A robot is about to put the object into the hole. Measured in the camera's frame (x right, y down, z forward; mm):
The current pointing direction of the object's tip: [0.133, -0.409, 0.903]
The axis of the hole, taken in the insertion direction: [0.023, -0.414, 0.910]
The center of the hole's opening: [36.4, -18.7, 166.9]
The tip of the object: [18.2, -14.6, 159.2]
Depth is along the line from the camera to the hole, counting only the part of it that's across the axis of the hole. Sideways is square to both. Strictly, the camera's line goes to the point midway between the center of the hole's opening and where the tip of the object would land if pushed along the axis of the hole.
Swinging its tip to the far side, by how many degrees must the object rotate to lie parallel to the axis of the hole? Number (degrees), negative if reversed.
-3
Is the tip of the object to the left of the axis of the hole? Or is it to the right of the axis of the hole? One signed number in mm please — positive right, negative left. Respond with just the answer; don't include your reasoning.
-17
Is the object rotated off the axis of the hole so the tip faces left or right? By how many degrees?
Right, 6°
